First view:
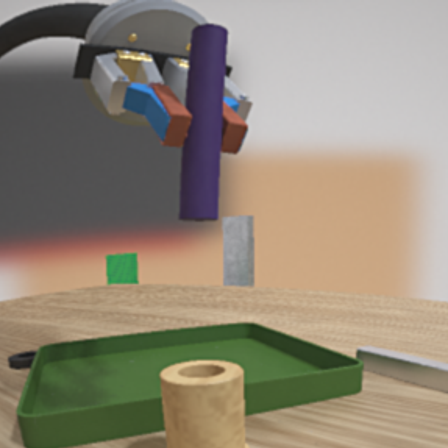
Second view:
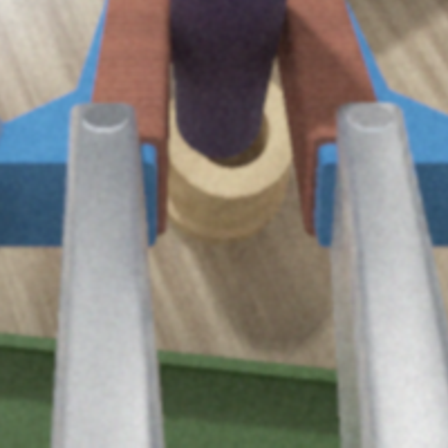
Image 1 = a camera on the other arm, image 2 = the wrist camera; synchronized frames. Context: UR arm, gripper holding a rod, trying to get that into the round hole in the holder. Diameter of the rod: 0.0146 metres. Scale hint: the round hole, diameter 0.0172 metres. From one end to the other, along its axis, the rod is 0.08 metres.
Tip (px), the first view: [198, 219]
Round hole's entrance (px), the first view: [201, 370]
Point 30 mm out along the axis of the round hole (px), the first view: [198, 285]
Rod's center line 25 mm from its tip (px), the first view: [201, 155]
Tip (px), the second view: [218, 114]
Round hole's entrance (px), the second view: [231, 129]
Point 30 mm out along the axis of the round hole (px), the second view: [242, 83]
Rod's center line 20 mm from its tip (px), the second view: [221, 72]
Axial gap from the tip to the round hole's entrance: 54 mm
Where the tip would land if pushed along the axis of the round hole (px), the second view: [202, 192]
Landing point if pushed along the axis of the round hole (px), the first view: [202, 360]
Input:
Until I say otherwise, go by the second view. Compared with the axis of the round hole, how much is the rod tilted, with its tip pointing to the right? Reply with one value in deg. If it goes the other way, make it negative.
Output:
2
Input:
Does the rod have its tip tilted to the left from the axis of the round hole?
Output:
No
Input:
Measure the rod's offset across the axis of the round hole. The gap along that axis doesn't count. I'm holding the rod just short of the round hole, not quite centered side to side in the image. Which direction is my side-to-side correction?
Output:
Rightward.
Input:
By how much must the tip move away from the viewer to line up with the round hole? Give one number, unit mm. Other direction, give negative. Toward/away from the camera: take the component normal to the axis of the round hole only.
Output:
15
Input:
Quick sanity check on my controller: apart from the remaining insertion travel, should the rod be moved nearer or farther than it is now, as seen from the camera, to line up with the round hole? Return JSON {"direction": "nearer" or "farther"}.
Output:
{"direction": "farther"}
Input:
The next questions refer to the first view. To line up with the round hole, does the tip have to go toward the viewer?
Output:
Yes
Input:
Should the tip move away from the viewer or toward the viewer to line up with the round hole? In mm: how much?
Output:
15 mm toward
